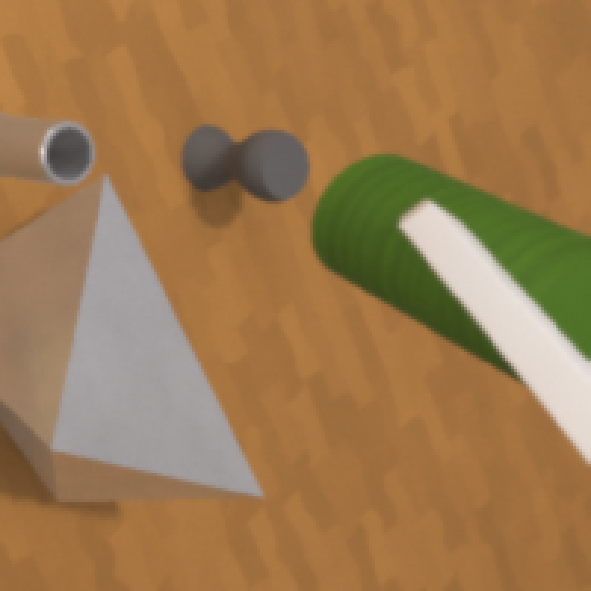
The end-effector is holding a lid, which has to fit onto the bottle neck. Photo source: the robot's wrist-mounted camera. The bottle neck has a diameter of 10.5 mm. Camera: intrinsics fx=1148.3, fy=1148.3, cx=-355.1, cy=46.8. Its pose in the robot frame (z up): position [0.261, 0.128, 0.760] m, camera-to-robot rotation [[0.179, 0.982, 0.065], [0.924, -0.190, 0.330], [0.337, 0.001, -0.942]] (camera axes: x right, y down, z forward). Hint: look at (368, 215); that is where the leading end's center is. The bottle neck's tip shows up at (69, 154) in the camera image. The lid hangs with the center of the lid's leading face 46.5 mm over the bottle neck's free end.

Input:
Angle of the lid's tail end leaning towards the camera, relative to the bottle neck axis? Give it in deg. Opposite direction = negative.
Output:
6

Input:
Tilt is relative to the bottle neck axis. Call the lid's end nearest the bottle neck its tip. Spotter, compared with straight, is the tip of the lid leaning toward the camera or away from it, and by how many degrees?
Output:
Away from the camera, 6°

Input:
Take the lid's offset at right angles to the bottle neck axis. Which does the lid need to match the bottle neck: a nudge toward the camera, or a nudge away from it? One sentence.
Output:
It needs a nudge toward the camera.

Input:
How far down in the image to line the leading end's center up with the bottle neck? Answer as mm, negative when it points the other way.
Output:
-2.6

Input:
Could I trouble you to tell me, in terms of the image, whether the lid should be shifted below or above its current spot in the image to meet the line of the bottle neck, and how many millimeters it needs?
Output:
Above, 2.6 mm

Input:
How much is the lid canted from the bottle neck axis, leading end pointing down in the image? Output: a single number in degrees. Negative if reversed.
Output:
-16

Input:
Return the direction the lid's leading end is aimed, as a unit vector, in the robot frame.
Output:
[-0.23, 0.18, -0.96]

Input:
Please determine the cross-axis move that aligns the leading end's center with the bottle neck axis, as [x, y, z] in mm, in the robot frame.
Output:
[-4.9, -6.0, 0.0]

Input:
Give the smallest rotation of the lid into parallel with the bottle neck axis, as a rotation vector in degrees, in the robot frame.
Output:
[-11, -13, 0]
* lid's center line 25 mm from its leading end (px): (557, 311)
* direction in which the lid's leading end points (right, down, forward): [-0.19, -0.26, 0.95]
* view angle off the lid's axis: 49°
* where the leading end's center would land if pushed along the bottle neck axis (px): (103, 175)
